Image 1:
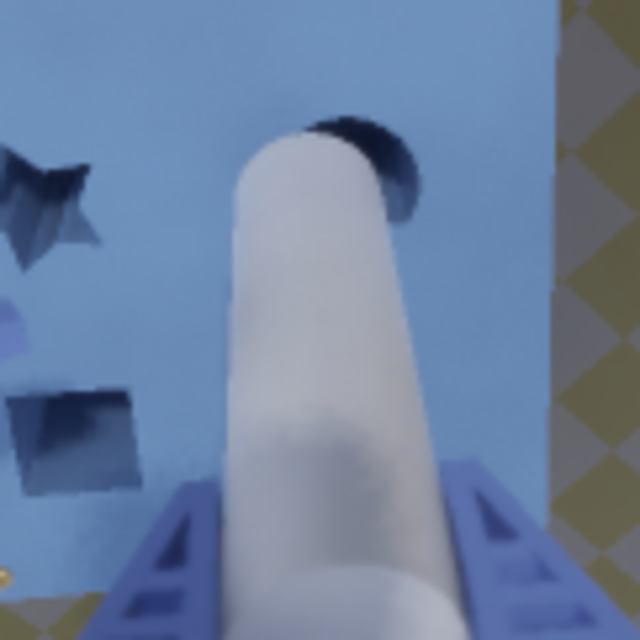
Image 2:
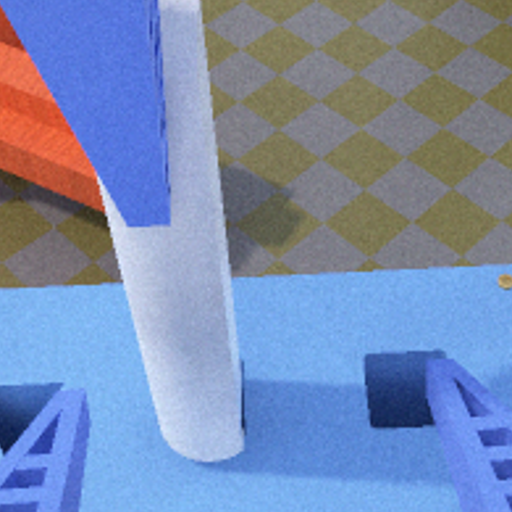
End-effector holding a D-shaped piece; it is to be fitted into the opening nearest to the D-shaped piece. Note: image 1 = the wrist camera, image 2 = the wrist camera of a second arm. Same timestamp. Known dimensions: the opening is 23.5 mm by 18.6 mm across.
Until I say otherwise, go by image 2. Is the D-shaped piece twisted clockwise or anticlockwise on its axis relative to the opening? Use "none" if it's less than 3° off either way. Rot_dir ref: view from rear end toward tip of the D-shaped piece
none

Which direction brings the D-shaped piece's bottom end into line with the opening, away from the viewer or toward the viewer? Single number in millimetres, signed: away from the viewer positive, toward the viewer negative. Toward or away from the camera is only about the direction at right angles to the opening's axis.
6

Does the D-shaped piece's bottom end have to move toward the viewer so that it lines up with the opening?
no
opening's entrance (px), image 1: (345, 187)
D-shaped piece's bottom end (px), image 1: (308, 202)
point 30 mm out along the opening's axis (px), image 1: (359, 274)
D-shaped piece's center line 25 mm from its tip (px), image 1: (314, 275)
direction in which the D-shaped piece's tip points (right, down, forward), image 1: [-0.09, -0.47, 0.88]
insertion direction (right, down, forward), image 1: [-0.09, -0.47, 0.88]
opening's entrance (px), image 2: (212, 398)
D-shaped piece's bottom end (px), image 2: (211, 413)
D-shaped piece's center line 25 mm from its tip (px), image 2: (201, 348)
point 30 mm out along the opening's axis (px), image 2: (200, 319)
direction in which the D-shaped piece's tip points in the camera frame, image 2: [0.01, 0.62, 0.78]
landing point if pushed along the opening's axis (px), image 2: (213, 422)
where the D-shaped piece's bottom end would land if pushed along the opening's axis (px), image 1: (307, 191)
